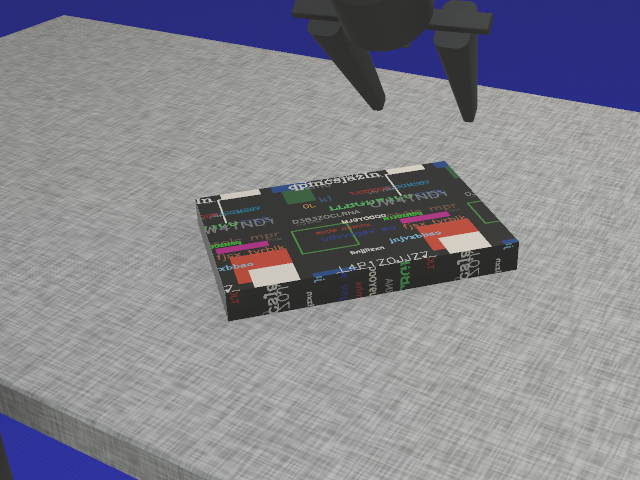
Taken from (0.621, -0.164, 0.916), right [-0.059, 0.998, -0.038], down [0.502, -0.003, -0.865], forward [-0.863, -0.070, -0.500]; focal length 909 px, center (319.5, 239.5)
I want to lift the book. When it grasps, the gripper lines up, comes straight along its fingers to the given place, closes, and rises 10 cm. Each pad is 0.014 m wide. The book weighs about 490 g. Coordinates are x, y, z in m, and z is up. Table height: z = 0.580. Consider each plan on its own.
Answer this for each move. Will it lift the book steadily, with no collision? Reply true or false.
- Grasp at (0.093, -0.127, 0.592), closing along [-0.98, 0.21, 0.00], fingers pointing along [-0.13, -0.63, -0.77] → false
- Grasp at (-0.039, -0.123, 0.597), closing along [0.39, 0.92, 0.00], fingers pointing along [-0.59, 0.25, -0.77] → false
